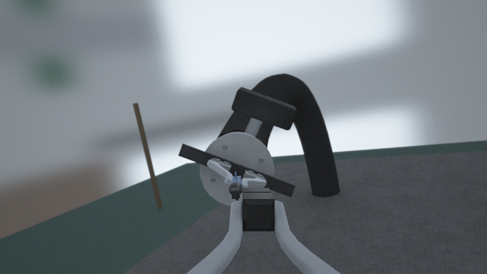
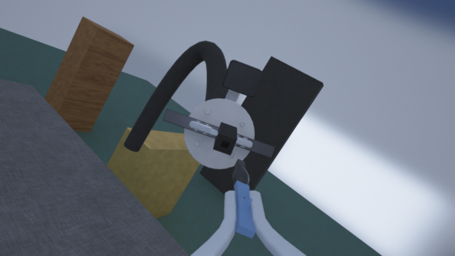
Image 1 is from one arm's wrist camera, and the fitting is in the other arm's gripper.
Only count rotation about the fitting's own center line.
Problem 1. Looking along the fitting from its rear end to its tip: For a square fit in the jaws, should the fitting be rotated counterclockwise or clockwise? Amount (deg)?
counterclockwise, 26°

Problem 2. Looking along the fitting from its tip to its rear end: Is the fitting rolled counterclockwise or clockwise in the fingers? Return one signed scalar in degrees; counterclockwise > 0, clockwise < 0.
26
